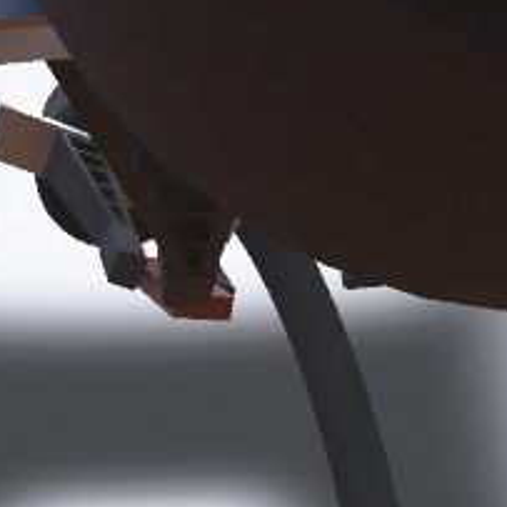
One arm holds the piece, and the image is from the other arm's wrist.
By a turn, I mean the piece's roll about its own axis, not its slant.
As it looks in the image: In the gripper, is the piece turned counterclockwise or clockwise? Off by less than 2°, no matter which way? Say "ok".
counterclockwise
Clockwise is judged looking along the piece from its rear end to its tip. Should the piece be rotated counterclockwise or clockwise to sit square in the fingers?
counterclockwise
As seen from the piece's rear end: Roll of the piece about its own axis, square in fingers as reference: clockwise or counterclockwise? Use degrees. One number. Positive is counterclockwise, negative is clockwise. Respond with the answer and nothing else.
-13
